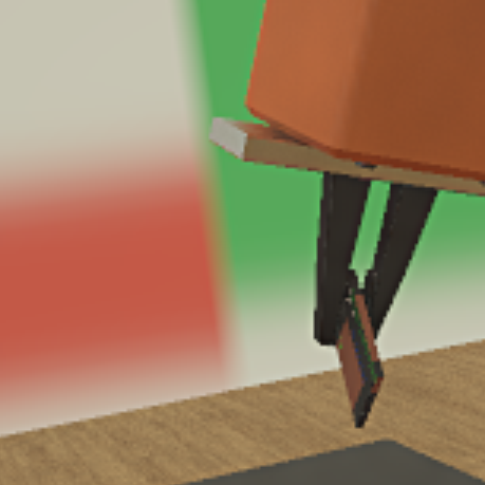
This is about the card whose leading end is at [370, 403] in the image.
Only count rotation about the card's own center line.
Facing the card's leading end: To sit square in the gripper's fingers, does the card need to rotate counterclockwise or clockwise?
clockwise
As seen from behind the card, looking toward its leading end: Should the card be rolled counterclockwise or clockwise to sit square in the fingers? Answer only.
counterclockwise
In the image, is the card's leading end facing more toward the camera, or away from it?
toward
